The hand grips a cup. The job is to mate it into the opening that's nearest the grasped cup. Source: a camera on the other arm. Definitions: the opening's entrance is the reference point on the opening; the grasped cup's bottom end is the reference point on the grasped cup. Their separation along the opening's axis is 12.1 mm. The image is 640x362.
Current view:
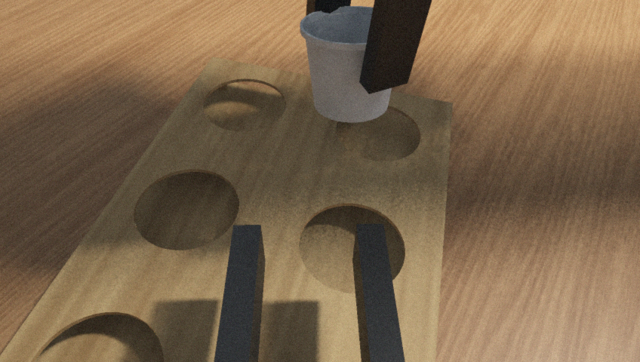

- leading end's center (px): [351, 103]
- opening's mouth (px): [378, 130]
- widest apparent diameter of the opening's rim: 85 px
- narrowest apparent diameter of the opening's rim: 56 px
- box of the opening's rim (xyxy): [336, 103, 420, 161]
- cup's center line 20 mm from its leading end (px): [352, 53]
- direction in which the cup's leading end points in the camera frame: [0.02, 0.78, 0.63]
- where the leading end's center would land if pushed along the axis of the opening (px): [347, 126]
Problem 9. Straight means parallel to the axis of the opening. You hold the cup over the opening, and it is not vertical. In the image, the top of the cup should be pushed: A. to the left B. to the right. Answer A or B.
B
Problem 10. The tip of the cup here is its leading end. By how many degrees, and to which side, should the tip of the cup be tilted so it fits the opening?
6° to the left
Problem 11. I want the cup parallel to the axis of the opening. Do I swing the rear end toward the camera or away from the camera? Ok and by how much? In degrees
9° toward
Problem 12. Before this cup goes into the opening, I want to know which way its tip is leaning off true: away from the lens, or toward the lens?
Toward the lens
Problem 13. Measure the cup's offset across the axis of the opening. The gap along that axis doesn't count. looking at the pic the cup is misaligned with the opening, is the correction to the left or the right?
to the right
